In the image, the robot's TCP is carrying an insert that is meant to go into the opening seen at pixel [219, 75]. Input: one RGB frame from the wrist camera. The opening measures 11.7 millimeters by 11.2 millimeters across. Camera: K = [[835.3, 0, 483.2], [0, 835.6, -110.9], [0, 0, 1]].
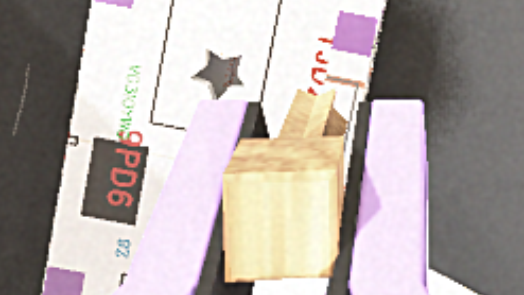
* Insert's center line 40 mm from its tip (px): [284, 214]
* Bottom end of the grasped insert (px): [317, 113]
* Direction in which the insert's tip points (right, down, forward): [-0.09, -0.09, 0.99]
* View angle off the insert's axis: 21 degrees
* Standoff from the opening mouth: 11.8 mm
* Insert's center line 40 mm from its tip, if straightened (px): [265, 220]
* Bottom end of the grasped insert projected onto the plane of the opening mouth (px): [327, 91]

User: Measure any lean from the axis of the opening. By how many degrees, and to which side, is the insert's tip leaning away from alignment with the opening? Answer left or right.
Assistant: 4 degrees, left

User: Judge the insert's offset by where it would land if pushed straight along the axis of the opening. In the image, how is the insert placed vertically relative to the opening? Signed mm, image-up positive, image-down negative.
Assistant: -3.4 mm
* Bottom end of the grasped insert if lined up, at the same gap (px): [201, 96]
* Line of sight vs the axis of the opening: 24 degrees

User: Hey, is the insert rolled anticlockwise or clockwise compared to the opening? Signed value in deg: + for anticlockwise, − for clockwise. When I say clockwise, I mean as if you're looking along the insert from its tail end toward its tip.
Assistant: 12
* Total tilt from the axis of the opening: 4 degrees
